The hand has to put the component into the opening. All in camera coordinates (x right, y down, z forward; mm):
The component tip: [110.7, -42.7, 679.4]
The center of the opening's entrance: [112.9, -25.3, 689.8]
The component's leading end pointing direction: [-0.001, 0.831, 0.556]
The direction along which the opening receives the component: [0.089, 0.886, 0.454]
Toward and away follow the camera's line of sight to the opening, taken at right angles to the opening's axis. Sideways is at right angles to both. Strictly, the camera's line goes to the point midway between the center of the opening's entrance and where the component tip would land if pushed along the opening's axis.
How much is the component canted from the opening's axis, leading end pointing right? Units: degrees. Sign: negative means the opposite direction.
-6
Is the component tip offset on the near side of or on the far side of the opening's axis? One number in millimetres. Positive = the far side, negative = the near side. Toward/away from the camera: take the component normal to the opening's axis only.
-1
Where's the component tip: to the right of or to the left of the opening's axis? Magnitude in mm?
0 mm
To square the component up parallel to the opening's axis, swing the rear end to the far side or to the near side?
far side
